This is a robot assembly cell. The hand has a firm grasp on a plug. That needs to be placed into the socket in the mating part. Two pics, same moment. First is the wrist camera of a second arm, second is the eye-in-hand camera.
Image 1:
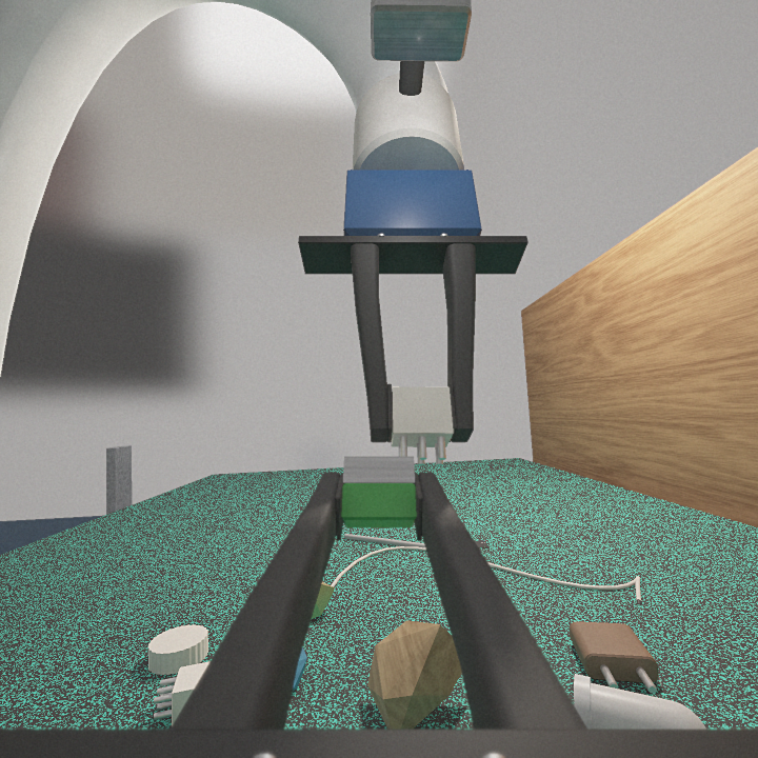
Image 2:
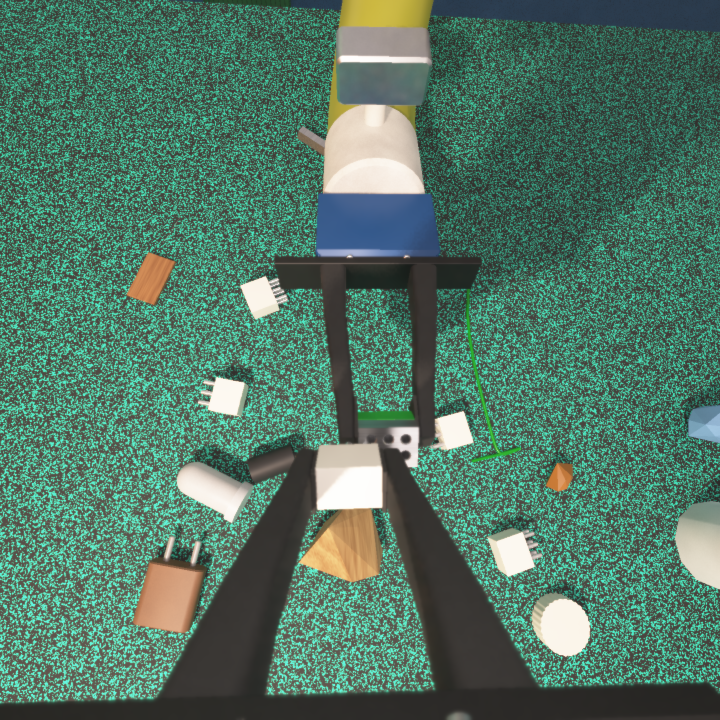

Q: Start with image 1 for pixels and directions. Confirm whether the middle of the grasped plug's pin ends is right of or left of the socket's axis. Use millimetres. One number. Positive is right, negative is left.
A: 18.1

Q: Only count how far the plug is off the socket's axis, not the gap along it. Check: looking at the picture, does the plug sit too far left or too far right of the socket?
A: Too far right

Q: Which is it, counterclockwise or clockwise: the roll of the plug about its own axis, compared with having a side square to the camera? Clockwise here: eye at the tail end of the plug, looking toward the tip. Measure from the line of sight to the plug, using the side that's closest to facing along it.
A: Counterclockwise

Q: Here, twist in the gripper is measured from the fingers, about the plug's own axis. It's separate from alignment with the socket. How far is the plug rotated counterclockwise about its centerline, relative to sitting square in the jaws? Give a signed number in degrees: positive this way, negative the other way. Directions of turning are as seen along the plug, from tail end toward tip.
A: 1.1

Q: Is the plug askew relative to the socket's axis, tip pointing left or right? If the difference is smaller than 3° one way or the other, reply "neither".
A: neither

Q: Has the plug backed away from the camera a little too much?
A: Yes

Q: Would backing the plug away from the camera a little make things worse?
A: Yes
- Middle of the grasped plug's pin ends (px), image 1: (422, 461)
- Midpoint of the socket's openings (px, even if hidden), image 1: (379, 464)
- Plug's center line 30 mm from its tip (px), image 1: (418, 397)
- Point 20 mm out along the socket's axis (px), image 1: (379, 419)
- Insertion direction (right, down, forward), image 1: [0.00, 0.88, -0.48]
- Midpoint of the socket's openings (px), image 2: (388, 447)
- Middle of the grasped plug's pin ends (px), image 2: (349, 453)
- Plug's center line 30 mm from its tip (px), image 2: (349, 486)
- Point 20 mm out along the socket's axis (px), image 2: (393, 467)
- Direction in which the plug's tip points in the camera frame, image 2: [-0.03, -0.20, 0.98]
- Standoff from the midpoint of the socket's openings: 1.6 mm
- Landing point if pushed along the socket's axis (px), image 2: (349, 451)
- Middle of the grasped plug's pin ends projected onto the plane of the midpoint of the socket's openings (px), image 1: (422, 465)

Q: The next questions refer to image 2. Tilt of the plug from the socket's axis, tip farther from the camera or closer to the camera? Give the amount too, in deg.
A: 0.0°
